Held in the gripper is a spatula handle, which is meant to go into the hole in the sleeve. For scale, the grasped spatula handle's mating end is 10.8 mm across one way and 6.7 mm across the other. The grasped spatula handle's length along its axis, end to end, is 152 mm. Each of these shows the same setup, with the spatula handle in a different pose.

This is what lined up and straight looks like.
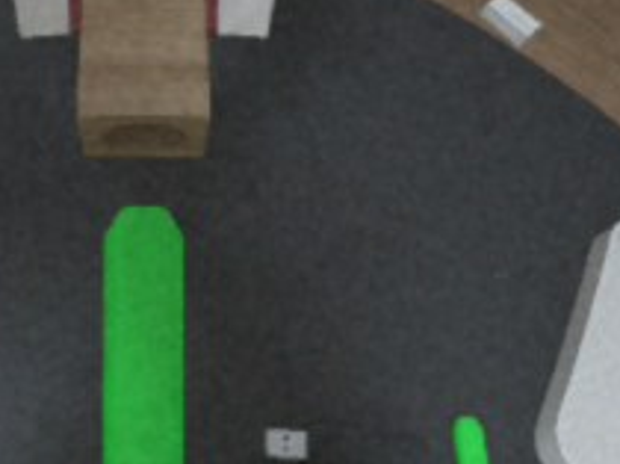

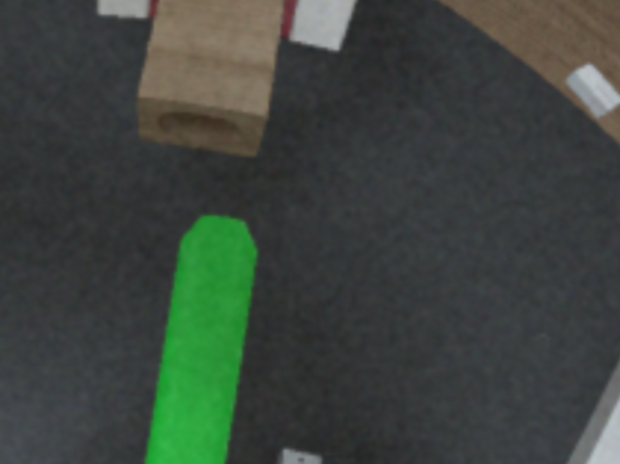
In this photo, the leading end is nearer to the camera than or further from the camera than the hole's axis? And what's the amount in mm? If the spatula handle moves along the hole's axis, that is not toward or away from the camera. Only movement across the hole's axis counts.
further, 2 mm
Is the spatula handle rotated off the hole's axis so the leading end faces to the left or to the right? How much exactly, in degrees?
left, 1°
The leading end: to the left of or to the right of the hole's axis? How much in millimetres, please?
right, 6 mm
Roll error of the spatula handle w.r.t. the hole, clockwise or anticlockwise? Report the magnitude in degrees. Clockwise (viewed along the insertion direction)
anticlockwise, 4°
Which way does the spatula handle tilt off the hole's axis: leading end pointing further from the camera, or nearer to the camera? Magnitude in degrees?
0°

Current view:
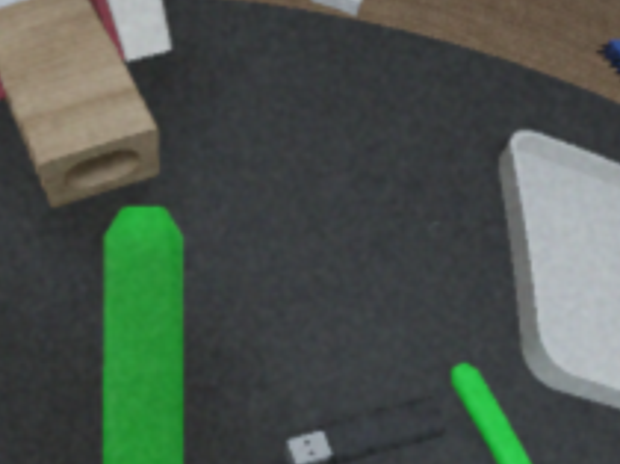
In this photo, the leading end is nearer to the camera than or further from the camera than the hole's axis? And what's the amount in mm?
nearer, 4 mm
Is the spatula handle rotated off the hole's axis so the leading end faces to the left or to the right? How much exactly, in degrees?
right, 21°
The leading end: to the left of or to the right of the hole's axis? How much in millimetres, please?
right, 3 mm
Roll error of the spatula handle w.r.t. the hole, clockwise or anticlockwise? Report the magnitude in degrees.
0°
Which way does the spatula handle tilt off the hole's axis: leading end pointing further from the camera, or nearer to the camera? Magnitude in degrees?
nearer, 5°

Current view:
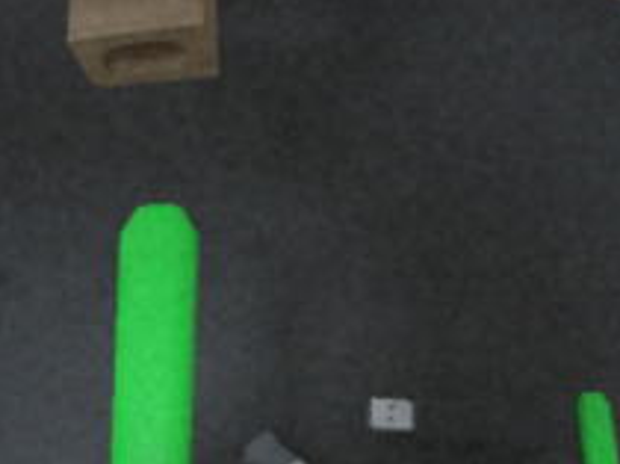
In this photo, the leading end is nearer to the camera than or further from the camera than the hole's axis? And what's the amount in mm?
further, 8 mm
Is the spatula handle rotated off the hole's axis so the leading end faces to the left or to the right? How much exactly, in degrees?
right, 2°
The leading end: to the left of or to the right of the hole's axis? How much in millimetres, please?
right, 2 mm
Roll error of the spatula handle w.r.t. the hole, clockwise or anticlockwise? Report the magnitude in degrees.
clockwise, 1°
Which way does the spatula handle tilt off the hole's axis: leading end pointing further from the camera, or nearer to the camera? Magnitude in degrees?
nearer, 1°

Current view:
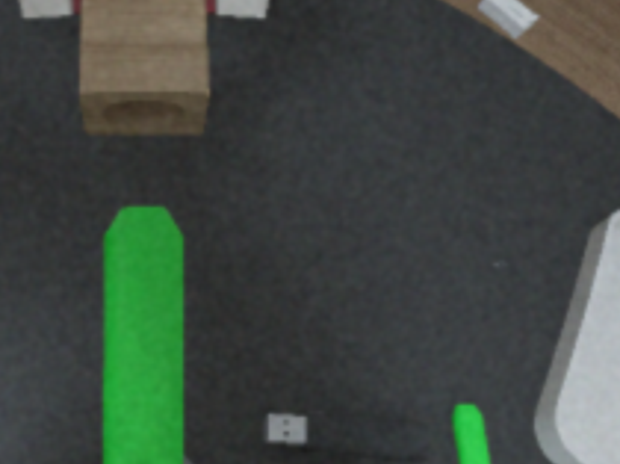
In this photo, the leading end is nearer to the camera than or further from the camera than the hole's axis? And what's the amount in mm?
nearer, 1 mm
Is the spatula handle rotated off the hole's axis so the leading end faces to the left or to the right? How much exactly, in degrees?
0°
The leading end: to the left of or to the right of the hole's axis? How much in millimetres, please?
0 mm
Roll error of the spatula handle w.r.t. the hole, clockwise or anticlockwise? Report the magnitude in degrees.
0°
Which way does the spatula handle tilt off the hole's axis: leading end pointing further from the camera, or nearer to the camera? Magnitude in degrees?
0°

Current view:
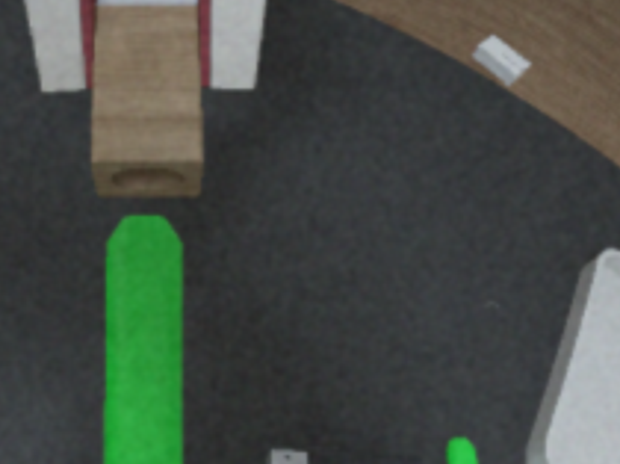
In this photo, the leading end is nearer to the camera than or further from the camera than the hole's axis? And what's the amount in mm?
nearer, 14 mm
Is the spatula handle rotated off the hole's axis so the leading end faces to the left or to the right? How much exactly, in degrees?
0°
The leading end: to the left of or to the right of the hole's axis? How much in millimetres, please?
0 mm
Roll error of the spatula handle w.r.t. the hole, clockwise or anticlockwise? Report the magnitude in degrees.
clockwise, 2°
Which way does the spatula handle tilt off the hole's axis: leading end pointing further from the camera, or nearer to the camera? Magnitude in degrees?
0°

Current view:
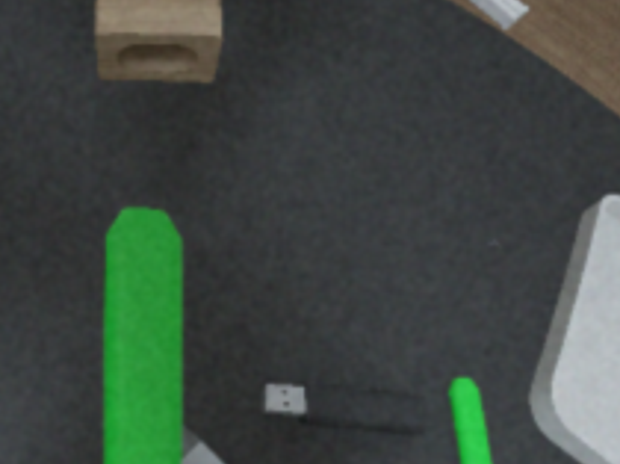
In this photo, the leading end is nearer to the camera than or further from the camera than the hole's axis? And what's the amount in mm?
further, 1 mm
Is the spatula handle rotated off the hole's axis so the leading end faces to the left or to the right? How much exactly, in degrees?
0°
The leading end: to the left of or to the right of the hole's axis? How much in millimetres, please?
left, 2 mm
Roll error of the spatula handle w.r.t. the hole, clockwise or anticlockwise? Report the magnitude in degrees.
clockwise, 16°
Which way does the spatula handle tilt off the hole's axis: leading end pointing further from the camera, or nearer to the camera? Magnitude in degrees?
0°

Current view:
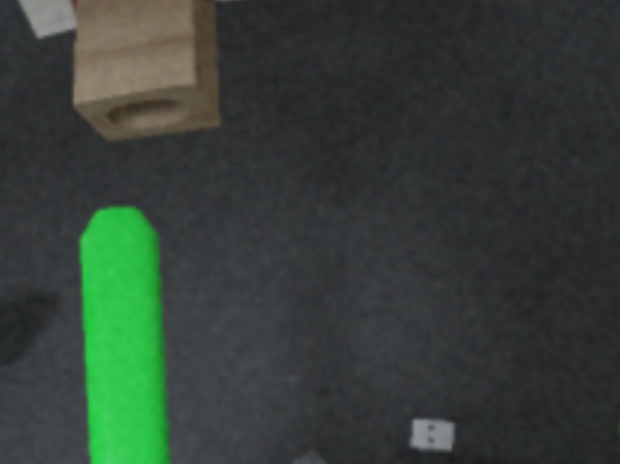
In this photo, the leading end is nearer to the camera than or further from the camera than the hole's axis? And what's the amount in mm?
further, 1 mm
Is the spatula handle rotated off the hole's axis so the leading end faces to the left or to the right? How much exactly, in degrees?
left, 3°
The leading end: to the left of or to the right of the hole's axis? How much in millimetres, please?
left, 4 mm
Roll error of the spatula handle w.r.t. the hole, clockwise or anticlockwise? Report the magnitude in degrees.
clockwise, 20°
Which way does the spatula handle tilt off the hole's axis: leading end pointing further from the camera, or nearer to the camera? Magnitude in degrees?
further, 1°
